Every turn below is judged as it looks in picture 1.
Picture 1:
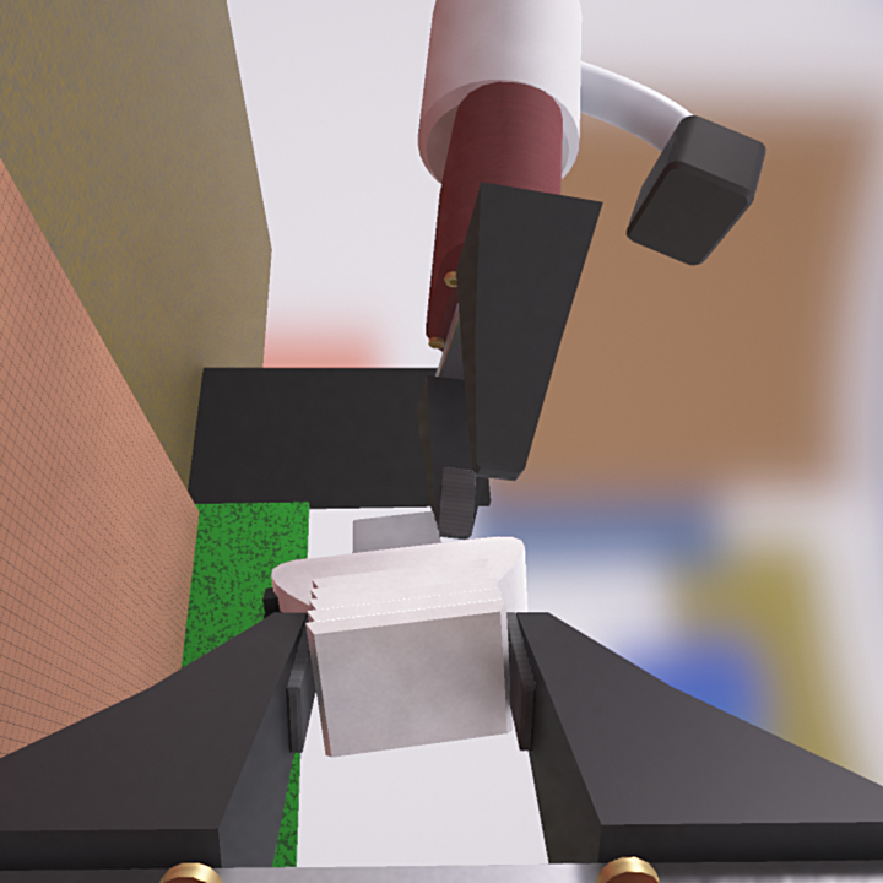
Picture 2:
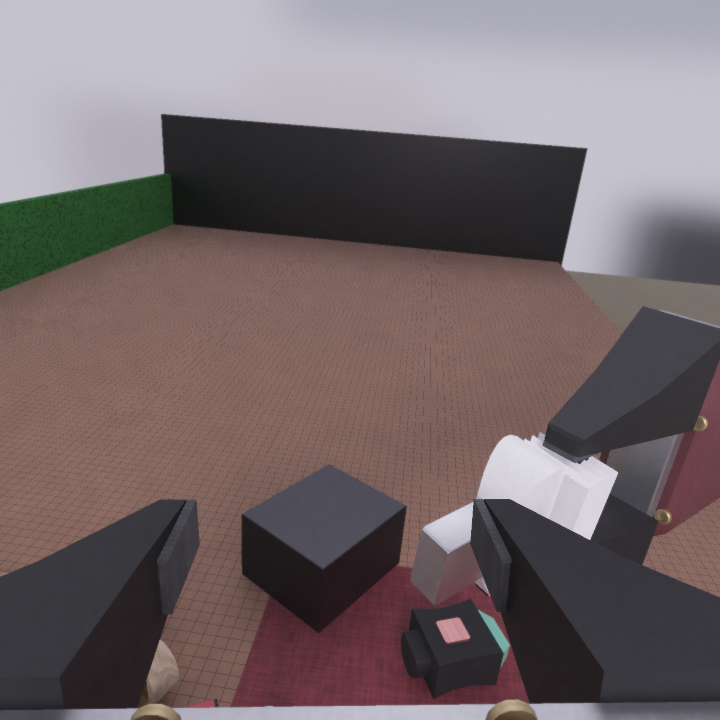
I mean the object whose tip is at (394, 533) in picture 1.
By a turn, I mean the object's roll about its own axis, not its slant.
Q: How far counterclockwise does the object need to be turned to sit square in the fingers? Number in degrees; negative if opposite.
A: -5

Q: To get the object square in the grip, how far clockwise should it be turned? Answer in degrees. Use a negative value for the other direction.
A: 5
